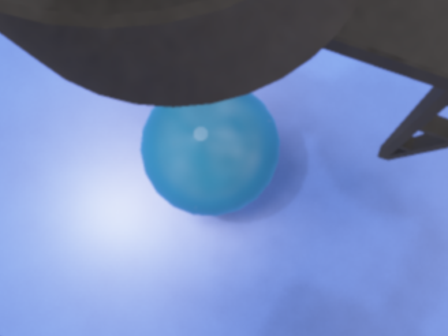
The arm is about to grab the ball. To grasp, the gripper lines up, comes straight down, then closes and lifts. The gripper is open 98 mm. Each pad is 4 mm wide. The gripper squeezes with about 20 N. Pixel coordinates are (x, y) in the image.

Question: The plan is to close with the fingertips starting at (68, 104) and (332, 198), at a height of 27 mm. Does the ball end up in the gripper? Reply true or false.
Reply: true
